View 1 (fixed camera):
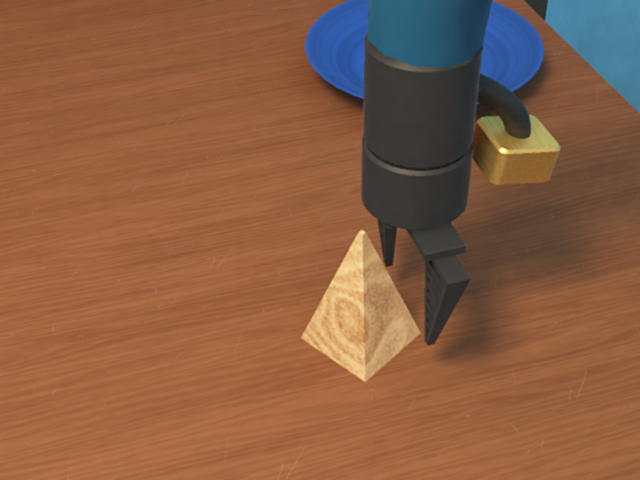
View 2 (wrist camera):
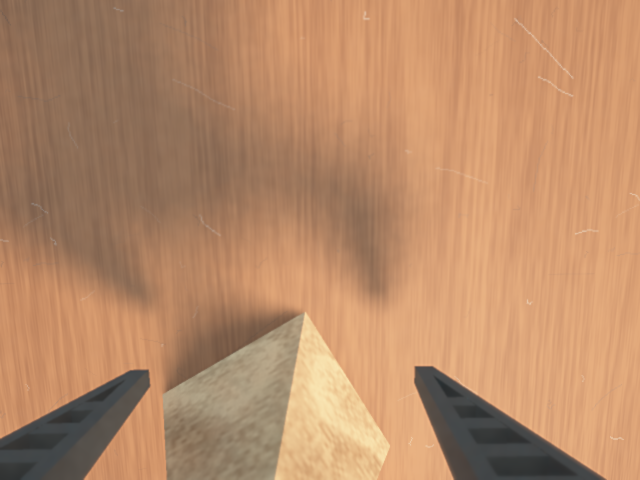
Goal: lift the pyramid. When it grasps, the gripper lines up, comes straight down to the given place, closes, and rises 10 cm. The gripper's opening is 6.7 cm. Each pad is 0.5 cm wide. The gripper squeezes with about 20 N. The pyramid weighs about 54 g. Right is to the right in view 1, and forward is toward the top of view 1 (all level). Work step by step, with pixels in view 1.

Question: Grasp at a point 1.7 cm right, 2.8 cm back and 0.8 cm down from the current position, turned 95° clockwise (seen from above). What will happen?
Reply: Open fingertips: (384, 352) and (490, 333)
Their height above the table: 1.8 cm
Way in: clear.
Between the pads: nothing. They close 0.9 cm to the side of it.
Answer: The fingers miss it, and close on air.
